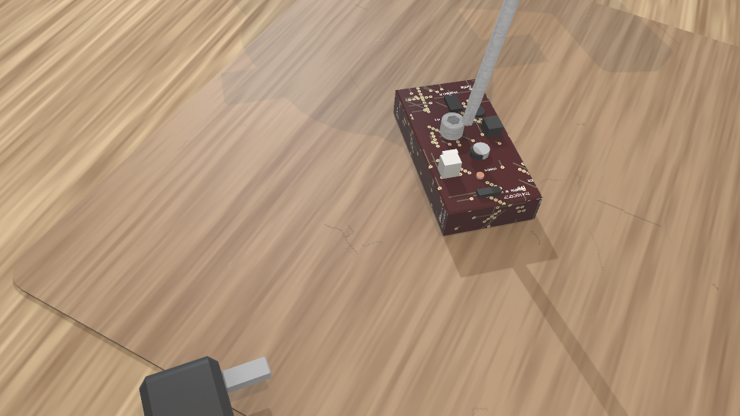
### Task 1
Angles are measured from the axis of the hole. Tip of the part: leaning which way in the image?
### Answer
Left
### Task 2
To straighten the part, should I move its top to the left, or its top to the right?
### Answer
Top to the left
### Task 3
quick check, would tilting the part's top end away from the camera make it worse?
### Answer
yes
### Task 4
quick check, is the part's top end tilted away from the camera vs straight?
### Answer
yes
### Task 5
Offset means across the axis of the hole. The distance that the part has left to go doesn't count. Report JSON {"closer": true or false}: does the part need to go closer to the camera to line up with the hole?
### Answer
{"closer": false}
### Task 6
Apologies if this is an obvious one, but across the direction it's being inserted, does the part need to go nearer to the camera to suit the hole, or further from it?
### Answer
further
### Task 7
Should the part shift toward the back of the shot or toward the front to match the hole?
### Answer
Toward the back
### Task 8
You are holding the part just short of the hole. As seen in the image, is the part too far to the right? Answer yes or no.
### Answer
Yes
